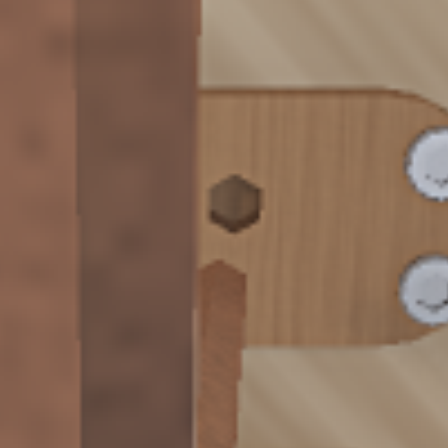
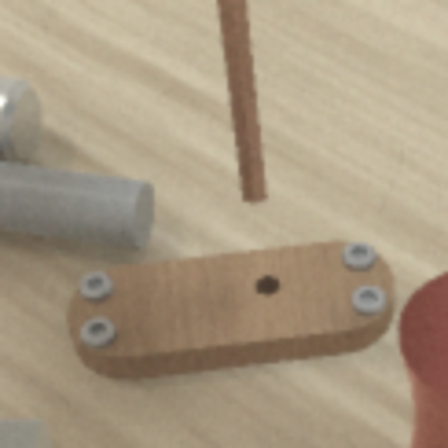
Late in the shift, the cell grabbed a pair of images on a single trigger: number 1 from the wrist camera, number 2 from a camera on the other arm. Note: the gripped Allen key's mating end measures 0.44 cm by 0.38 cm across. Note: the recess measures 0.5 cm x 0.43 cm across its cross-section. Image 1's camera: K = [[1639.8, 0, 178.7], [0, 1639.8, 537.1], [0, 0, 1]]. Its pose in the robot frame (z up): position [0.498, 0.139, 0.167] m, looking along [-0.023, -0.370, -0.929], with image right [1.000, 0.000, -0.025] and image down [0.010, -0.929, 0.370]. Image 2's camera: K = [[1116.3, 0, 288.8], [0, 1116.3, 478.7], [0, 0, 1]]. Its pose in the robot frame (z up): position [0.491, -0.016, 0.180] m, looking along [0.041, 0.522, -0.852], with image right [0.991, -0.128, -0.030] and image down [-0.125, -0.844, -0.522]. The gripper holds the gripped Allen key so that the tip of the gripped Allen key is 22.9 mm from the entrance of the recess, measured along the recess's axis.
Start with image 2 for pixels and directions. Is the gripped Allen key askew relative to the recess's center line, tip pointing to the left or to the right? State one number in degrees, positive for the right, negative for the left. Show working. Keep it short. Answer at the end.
Tip at (254, 196)
30 mm back along its center line: (234, 23)
If it were straight, that would be at (241, 29)
The difference has a component of 6.9 px to the left
At about 7.52 px/mm, that's 6.9 / 7.52 = 0.9 mm
Its back end leans asin(0.9 / 30) = 2° that way, so its tip points to the right
Final answer: 2
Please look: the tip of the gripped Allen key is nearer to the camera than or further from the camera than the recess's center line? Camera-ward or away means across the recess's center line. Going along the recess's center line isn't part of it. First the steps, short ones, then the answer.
Tip at (254, 196), recess at (267, 285)
Gap along the axis ≈ 22.9 mm
Pushed straight in, it lands at (262, 293)
Its miss has a component of 8.0 px nearer to the camera
Scale that way ≈ 4.4 px/mm
Offset = 8.0 / 4.4 = 1.8 mm
Final answer: Nearer
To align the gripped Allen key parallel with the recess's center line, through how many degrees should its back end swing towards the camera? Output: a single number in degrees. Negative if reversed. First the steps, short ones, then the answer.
If it were straight, the gripped Allen key would be seen about 46° from end-on
It's seen about 48° from end-on
Its back end leans 48 - 46 = 2° further from the camera, so its tip points nearer to the camera
Final answer: 2
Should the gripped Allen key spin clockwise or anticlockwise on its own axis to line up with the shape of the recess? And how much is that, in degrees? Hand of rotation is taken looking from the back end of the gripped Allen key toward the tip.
0 deg
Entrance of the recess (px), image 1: (234, 204)
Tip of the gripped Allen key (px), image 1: (218, 289)
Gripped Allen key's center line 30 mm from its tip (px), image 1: (201, 395)
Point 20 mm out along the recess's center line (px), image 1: (236, 255)
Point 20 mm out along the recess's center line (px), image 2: (261, 201)
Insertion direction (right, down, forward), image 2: [0.03, 0.52, 0.85]
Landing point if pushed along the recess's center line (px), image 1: (219, 225)
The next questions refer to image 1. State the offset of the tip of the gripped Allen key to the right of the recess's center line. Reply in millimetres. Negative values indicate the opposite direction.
-1.2
